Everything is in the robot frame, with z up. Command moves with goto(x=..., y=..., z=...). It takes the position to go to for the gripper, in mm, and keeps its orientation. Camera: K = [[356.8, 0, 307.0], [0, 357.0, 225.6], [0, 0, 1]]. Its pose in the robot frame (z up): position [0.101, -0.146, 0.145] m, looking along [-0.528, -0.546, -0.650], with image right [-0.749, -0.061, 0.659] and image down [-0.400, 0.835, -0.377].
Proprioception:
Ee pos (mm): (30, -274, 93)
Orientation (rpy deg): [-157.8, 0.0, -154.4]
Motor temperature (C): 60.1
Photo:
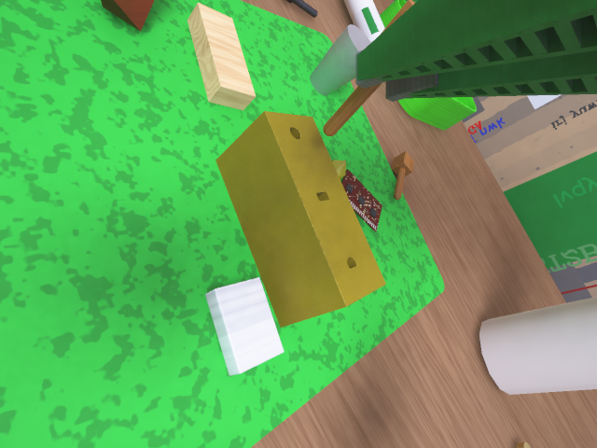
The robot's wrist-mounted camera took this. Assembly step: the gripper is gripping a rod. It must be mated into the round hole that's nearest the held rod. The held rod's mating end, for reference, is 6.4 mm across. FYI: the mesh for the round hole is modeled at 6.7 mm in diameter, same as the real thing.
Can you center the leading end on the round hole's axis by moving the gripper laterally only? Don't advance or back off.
goto(x=37, y=-281, z=93)

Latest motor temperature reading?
60.1 C

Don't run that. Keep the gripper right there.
goto(x=30, y=-274, z=93)
